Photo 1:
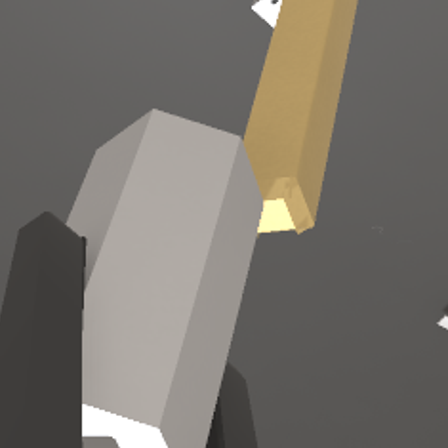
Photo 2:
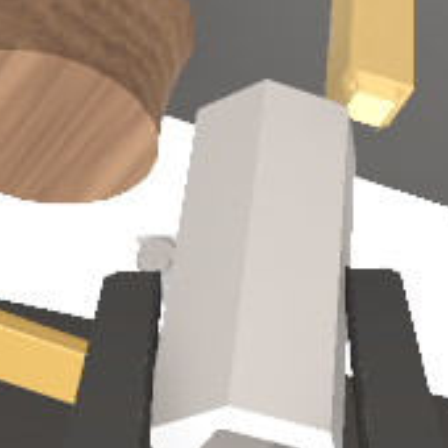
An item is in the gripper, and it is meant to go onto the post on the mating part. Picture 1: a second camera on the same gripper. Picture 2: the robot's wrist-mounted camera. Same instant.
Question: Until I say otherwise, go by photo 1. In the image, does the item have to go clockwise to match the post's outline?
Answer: No.

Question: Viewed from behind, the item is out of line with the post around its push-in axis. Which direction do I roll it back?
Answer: Counterclockwise

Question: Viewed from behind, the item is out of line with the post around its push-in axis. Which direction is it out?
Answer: Clockwise

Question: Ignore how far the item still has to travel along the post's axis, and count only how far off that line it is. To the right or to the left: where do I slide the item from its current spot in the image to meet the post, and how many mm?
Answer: To the right, 13.0 mm

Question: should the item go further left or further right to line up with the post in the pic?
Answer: further right

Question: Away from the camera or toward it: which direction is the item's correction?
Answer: Away from the camera.

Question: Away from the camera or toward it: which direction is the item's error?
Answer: Toward the camera.
